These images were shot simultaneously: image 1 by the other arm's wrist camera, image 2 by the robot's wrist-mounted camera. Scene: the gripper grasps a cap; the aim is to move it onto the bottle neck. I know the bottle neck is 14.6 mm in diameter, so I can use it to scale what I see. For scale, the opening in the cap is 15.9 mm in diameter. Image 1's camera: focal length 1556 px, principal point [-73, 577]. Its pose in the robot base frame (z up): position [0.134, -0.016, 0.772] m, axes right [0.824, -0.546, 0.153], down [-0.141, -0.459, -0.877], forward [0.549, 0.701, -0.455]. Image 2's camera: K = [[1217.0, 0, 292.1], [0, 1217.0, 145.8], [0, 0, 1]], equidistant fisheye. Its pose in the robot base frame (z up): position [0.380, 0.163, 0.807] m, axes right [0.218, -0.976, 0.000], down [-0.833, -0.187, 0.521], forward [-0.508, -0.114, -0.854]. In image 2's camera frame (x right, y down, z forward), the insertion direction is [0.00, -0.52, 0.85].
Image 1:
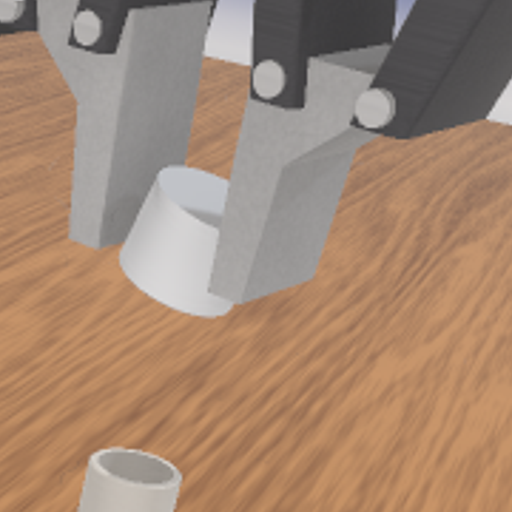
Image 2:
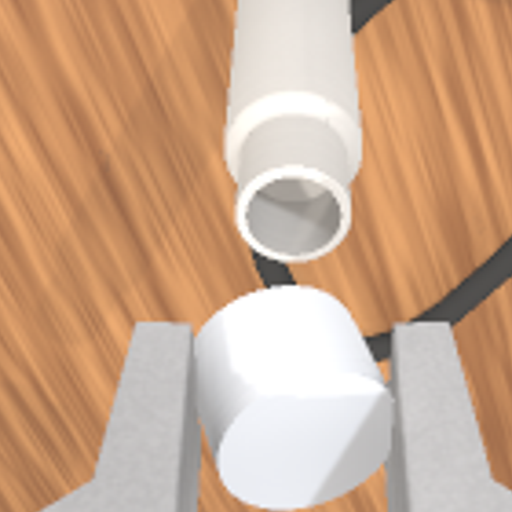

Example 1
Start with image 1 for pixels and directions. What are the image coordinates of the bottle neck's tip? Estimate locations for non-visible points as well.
[135, 466]
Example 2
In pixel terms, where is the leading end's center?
[174, 281]
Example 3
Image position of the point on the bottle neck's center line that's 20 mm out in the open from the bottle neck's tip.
[164, 345]
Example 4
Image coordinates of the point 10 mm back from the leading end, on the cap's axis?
[205, 223]
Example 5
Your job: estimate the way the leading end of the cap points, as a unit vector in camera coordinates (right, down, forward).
[-0.34, 0.72, 0.61]
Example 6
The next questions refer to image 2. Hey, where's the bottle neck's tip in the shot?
[293, 217]
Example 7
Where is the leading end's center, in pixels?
[271, 354]
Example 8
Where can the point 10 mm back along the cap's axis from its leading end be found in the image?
[299, 418]
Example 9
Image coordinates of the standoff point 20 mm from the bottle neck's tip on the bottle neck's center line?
[293, 318]
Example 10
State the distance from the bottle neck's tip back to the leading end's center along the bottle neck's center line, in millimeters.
28.9 mm
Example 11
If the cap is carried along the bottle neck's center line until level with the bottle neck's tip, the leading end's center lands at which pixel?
[274, 200]
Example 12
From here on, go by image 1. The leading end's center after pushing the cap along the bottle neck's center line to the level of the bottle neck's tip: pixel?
[133, 458]
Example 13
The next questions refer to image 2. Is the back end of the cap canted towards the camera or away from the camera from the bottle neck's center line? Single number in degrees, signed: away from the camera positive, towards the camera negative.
+0.7
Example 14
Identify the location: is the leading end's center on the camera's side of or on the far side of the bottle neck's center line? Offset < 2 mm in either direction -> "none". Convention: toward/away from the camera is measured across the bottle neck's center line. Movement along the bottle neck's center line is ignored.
camera's side
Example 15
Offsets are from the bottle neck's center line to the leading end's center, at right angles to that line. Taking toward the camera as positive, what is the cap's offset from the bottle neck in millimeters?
2.4 mm
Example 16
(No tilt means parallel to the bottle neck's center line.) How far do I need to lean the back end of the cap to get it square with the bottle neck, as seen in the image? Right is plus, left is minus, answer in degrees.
-16.7°
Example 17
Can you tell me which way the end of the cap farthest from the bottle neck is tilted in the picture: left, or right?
Right
